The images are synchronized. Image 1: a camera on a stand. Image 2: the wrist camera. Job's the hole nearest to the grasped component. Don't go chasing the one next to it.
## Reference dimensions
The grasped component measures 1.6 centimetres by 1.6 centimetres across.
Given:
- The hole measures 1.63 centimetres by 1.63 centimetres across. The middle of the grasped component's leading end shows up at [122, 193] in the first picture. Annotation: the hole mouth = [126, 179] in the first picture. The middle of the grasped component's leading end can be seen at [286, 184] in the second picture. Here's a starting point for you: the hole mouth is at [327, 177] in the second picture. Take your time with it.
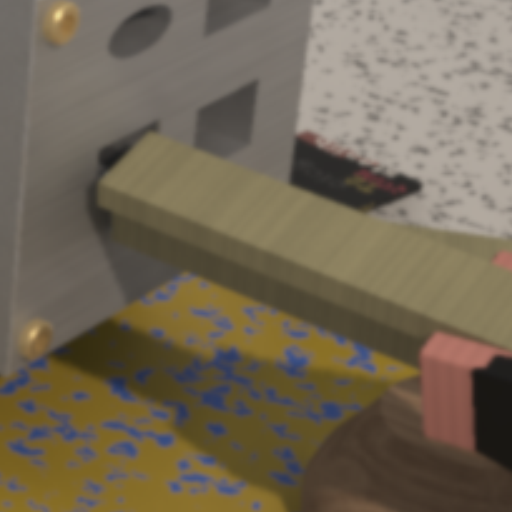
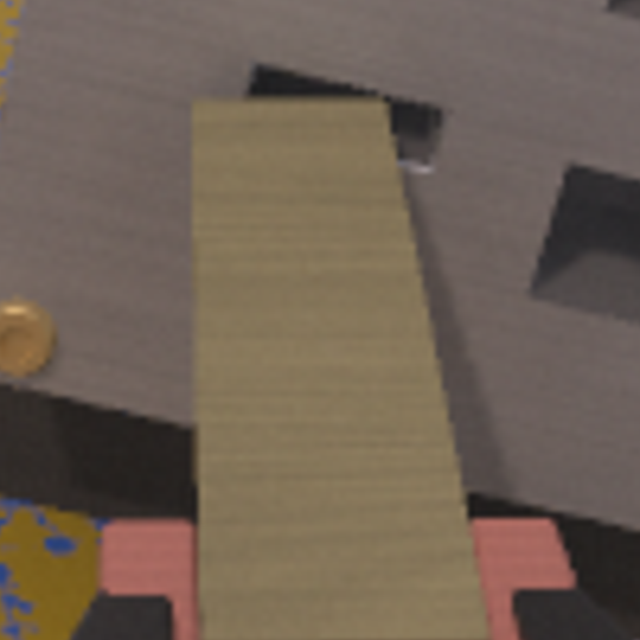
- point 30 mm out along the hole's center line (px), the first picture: [284, 242]
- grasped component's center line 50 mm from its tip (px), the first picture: [412, 311]
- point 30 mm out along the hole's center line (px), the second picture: [316, 329]
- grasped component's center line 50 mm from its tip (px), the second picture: [320, 536]
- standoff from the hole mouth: 1.8 mm
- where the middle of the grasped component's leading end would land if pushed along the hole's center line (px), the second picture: [287, 176]
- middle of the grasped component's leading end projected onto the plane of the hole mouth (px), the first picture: [113, 189]
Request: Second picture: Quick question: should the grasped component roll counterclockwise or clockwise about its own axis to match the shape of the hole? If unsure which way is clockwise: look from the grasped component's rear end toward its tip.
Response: clockwise
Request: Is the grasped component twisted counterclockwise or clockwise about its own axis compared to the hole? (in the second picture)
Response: counterclockwise
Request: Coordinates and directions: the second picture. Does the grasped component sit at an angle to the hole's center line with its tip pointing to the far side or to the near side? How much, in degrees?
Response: near side, 5°
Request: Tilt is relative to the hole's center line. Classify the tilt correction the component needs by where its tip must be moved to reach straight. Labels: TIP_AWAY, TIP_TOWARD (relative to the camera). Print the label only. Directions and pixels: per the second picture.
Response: TIP_AWAY
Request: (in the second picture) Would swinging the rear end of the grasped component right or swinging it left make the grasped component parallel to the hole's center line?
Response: left
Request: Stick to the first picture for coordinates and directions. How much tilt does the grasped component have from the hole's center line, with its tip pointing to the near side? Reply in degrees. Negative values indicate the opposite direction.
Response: 7
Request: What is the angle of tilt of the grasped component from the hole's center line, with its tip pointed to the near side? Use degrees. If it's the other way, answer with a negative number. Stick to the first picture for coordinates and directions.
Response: 7
